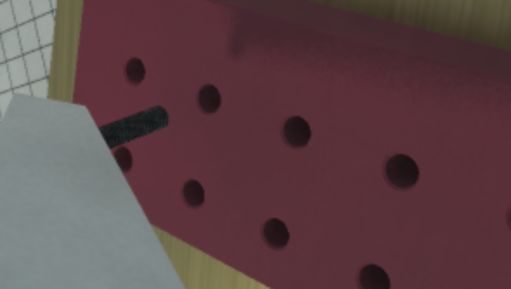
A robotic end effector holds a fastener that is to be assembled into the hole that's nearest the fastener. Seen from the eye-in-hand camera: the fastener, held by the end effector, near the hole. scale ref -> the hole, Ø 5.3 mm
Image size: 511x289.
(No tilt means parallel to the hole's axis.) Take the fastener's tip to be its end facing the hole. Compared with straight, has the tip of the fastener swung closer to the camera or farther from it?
closer
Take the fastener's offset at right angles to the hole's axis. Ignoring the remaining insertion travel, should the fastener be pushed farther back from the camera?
Yes.
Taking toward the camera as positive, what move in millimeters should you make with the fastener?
-1.9 mm
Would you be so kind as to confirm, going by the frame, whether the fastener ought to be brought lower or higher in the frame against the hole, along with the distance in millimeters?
Higher, 1.4 mm
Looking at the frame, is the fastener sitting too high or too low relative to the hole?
Too low
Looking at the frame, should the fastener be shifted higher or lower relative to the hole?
Higher
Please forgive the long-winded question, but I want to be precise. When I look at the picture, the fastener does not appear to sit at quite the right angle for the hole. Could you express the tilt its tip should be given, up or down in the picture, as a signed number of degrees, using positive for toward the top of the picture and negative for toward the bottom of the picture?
-7°
